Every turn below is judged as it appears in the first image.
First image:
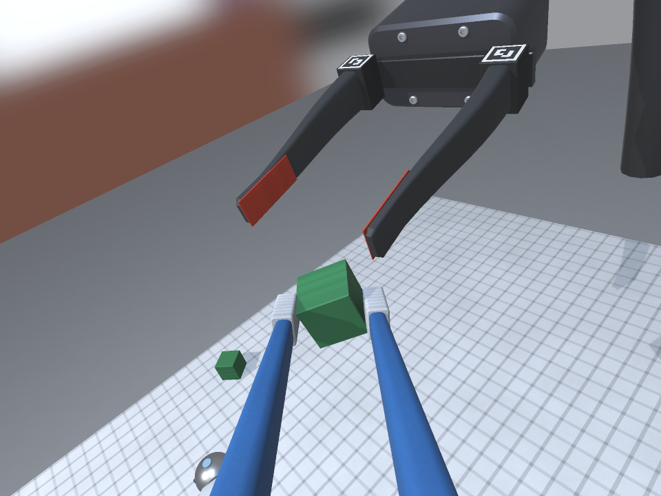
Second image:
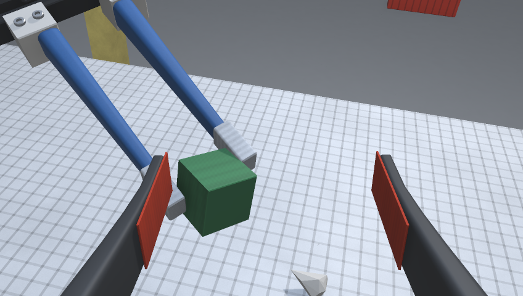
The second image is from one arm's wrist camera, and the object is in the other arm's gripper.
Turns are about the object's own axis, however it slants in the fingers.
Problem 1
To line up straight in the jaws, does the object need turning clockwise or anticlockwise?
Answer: Clockwise
